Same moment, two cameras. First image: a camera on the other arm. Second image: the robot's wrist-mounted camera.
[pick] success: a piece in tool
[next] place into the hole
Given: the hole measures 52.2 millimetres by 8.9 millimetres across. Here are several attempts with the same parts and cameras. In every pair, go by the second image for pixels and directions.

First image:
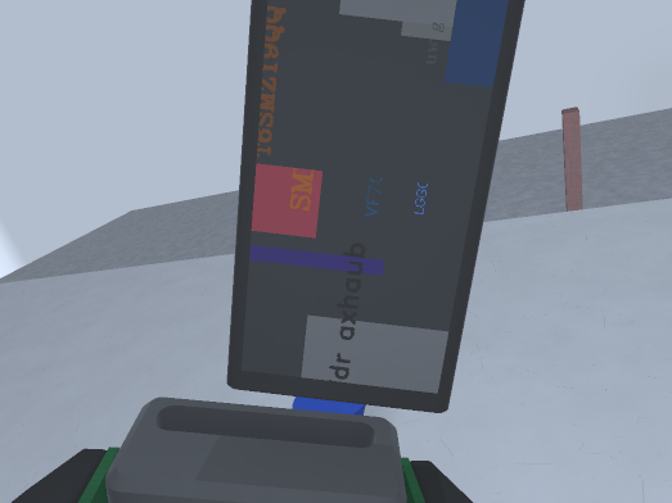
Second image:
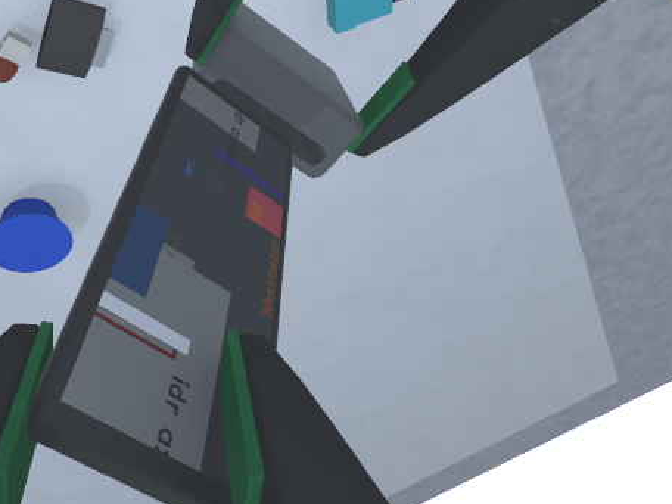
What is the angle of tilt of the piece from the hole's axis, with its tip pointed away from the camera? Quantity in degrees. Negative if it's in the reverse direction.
-10

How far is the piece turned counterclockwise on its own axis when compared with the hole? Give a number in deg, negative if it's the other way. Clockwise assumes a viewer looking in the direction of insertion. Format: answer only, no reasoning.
-2

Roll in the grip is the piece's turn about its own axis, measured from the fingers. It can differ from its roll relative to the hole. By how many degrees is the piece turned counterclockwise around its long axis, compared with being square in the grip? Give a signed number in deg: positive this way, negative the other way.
-30

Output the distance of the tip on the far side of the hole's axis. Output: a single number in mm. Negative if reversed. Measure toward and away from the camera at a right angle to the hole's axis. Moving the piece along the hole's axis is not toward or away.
-10.9

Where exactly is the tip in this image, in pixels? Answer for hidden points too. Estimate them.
(235, 111)

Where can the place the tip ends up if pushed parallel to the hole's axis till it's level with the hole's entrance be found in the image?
(235, 100)

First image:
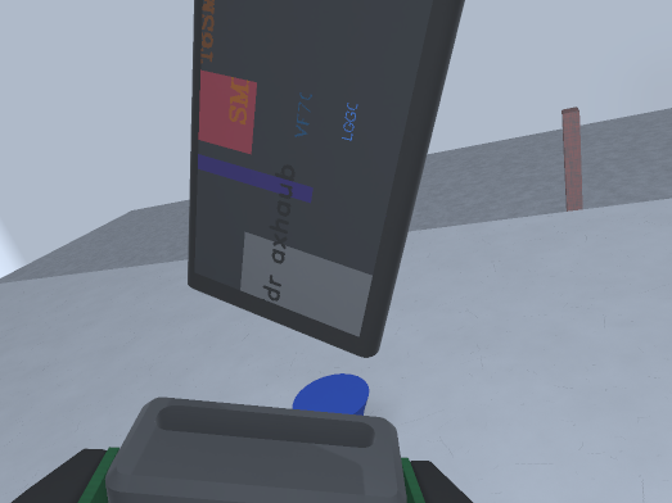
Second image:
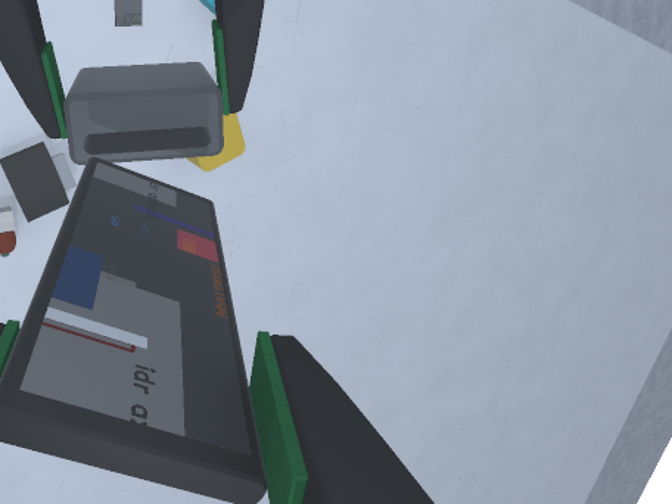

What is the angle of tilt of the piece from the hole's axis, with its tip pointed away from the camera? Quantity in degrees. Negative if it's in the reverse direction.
0

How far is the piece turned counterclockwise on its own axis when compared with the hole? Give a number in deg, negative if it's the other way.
-25

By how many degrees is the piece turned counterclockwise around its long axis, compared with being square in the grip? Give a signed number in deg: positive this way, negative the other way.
-18

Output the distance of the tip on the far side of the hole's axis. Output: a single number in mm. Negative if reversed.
10.4

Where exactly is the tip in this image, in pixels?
(151, 186)

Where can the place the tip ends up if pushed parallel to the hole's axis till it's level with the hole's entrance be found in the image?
(149, 164)
